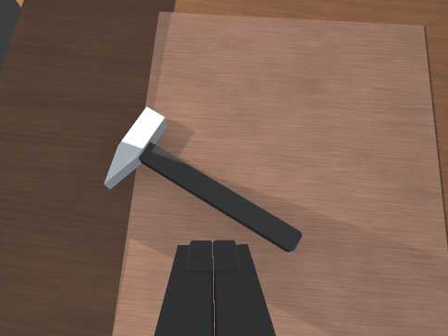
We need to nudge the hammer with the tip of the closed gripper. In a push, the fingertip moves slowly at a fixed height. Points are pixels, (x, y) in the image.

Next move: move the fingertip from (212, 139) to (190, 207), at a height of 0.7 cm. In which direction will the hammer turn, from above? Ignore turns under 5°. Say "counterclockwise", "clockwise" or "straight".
clockwise

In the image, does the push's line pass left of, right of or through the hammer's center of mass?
Right of it

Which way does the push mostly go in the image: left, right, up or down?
down
